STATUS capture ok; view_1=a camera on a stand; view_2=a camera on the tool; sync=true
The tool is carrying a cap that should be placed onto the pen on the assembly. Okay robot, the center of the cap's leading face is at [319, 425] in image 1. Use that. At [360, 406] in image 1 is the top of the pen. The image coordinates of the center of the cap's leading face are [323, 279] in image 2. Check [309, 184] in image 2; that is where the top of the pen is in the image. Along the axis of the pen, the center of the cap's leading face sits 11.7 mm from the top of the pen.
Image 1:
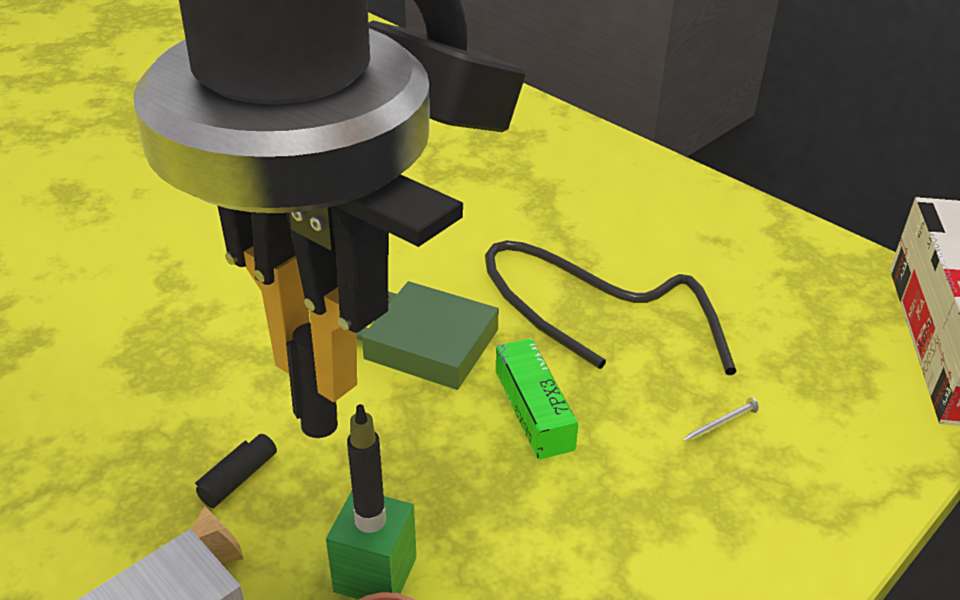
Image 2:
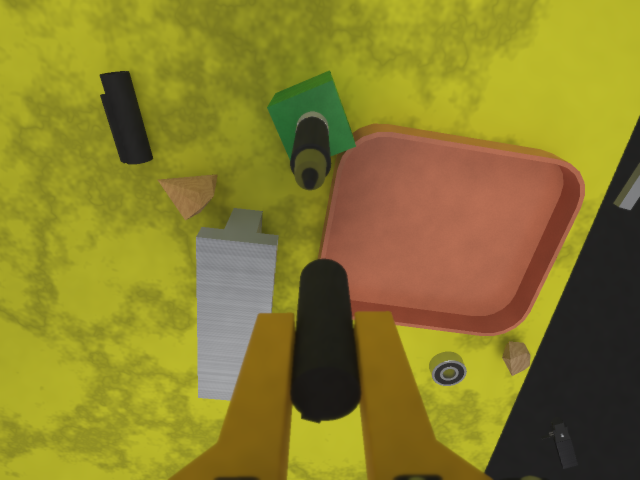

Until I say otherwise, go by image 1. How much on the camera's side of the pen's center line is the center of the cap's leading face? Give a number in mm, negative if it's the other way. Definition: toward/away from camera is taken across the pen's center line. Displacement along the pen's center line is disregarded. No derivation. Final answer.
+18.8

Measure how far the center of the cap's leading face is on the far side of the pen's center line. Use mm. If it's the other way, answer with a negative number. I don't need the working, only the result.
-18.8

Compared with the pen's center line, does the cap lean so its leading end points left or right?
Left

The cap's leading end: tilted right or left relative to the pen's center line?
Left

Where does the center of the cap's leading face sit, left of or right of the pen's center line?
Left

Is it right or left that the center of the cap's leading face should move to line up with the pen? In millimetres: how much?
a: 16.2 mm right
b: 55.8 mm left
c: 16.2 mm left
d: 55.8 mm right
a

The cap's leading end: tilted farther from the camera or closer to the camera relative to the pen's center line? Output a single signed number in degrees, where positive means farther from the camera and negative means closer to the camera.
-2

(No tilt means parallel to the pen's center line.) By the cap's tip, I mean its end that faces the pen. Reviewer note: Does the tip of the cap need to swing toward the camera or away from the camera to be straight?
The tip needs to swing 2° away from the camera.
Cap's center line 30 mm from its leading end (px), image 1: [314, 365]
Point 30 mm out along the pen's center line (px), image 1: [354, 351]
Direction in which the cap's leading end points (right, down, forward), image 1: [-0.04, 0.80, 0.60]
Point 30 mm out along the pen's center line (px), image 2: [307, 231]
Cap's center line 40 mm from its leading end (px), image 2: [325, 378]
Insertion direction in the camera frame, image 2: [0.00, -0.46, 0.89]
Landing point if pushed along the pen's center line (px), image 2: [323, 258]
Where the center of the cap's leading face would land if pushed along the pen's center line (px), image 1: [322, 446]

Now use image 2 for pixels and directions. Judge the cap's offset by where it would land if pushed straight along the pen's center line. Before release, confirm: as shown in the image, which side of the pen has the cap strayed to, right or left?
Right

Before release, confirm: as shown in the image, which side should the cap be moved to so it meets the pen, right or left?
Left
